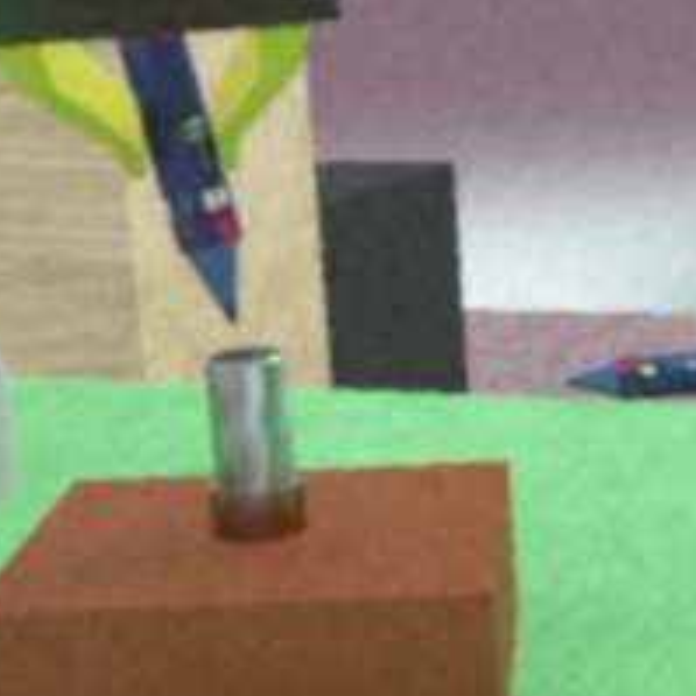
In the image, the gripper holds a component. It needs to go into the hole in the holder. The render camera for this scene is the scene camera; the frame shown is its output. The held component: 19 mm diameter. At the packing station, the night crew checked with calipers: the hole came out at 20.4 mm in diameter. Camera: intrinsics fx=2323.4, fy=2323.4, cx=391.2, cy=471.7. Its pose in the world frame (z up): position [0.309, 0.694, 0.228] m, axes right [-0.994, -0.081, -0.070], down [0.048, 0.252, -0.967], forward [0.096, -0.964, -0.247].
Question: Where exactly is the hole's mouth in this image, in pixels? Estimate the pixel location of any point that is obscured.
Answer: (244, 355)
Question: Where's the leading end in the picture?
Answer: (233, 323)
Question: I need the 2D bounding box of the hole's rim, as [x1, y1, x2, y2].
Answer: [208, 347, 280, 362]
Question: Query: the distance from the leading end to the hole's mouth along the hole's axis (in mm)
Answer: 9.6
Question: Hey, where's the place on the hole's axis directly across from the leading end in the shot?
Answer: (241, 321)
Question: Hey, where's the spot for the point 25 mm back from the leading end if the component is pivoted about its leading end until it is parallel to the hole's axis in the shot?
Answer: (226, 235)
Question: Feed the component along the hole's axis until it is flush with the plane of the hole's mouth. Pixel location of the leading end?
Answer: (236, 357)
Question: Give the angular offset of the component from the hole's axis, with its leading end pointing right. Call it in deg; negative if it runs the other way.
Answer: 11
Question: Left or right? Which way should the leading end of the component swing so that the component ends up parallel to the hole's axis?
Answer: Left
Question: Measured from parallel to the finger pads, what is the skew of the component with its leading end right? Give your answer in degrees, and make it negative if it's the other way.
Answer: 11
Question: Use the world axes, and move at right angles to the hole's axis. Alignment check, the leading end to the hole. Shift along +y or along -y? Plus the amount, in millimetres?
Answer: Hard to tell from this view: somewhere between 9.0 mm -y and 8.0 mm +y. A closer look or another angle would help.
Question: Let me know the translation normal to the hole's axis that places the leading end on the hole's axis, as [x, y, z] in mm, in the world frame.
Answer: [-1.9, -2.5, 0.0]
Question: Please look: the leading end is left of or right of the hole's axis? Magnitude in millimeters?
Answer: 2.3 mm left
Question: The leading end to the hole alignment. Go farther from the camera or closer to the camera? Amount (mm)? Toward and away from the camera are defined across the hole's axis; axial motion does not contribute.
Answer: Unclear from this view: probably between 1.0 mm closer and 20.0 mm farther. I'd look again from closer, or from another side.
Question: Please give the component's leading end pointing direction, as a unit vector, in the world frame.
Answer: [-0.19, -0.01, -0.98]
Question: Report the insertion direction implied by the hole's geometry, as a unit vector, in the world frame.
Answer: [0.00, 0.00, -1.00]
